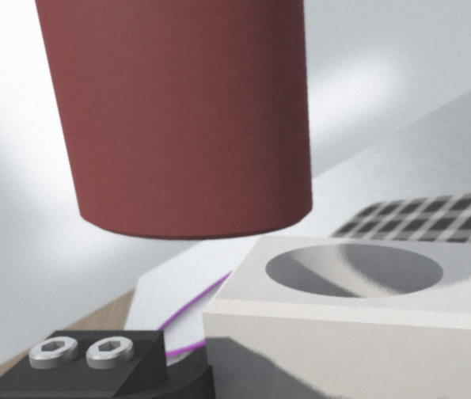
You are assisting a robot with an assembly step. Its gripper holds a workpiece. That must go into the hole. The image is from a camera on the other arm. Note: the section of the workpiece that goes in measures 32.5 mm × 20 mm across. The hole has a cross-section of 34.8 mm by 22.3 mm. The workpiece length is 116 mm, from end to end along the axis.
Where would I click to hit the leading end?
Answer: (198, 214)
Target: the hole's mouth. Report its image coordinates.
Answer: (353, 267)
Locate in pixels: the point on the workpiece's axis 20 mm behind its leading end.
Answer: (179, 66)
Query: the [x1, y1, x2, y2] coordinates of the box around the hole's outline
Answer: [265, 243, 442, 297]
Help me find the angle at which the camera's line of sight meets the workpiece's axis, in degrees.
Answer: 70°
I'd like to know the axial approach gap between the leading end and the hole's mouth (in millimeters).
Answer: 20 mm
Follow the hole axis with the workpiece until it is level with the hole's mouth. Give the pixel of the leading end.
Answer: (213, 337)
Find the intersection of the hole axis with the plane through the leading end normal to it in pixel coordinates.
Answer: (351, 168)
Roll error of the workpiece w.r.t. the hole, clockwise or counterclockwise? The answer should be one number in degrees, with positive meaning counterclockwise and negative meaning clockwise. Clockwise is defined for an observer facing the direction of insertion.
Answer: 0
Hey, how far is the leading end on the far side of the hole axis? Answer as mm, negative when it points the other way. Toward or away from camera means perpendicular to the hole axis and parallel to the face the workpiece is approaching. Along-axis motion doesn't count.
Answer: -19
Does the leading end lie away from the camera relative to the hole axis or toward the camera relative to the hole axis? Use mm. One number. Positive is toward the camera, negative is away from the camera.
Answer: 19
